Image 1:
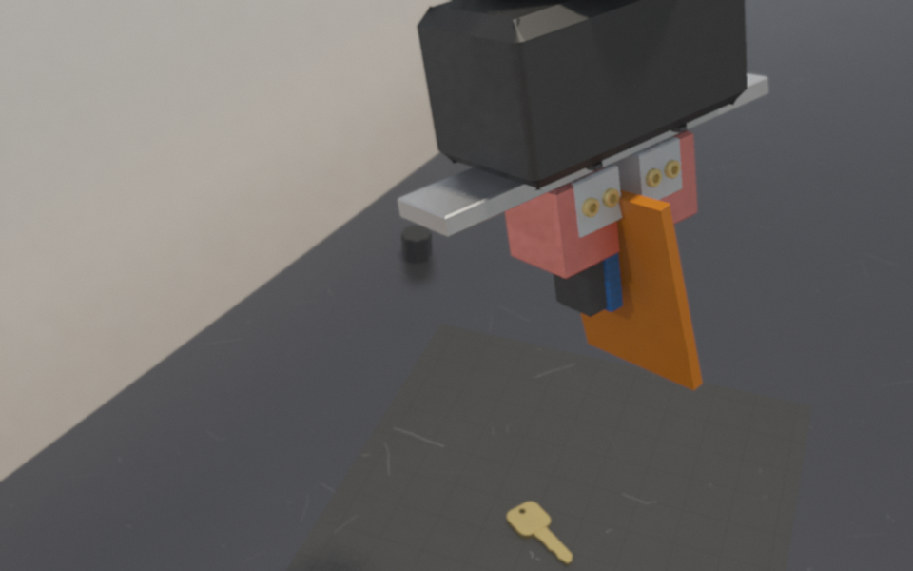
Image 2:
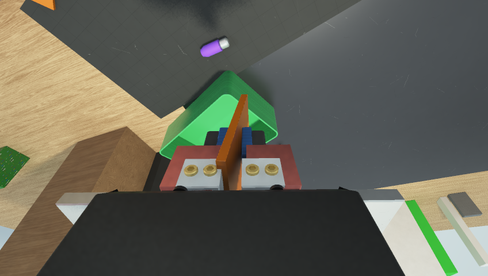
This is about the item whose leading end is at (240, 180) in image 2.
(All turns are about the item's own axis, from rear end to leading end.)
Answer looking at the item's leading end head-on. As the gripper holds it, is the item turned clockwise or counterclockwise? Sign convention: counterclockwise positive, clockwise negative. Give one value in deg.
8
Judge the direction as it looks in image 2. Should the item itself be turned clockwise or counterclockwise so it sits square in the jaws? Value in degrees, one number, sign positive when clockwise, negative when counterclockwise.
-8
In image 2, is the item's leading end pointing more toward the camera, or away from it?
Away
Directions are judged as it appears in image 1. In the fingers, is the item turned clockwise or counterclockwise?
Counterclockwise
